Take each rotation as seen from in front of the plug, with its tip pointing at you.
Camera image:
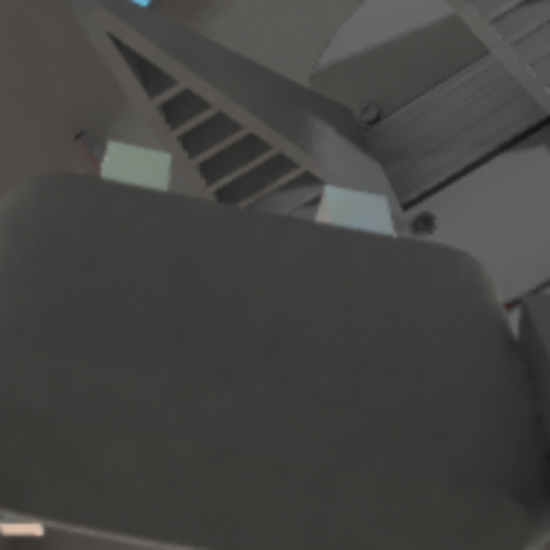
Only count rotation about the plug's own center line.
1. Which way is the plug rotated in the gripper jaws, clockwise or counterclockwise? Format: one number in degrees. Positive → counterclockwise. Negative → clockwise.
13
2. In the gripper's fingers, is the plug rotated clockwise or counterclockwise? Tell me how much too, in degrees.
Counterclockwise, 13°
